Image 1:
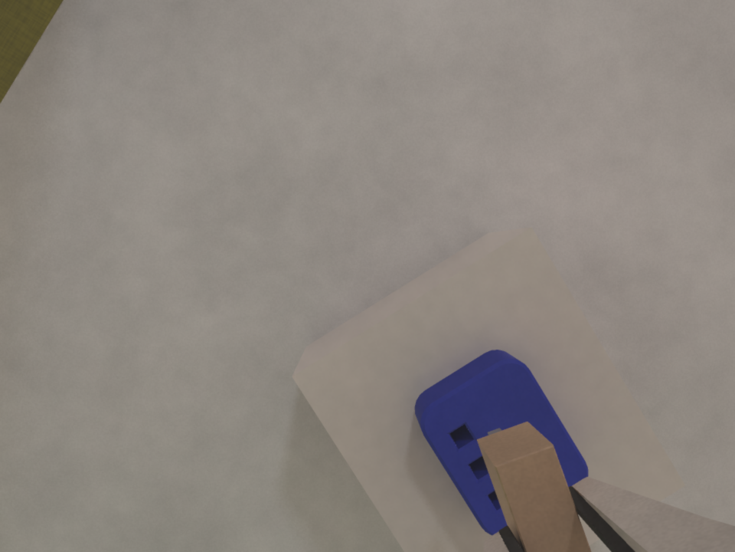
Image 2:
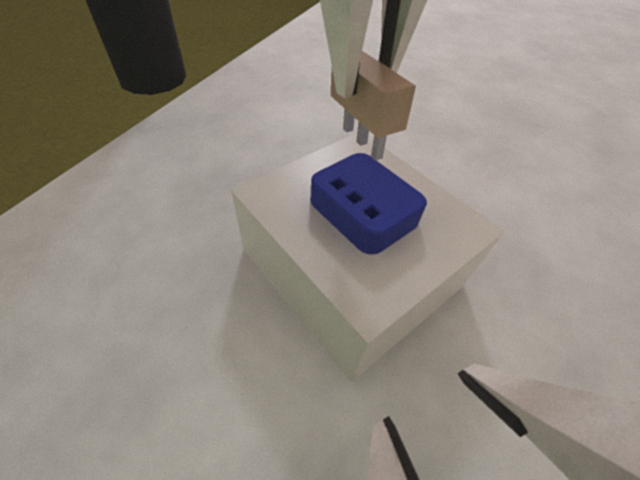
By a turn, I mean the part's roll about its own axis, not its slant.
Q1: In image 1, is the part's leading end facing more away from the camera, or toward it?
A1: away

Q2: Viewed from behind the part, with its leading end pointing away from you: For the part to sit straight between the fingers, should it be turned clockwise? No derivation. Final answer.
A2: no

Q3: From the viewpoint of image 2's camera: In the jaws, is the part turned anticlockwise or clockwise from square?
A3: clockwise

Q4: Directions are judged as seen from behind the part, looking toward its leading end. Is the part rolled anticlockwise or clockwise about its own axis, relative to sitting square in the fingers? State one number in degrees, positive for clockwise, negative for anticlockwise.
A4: 12
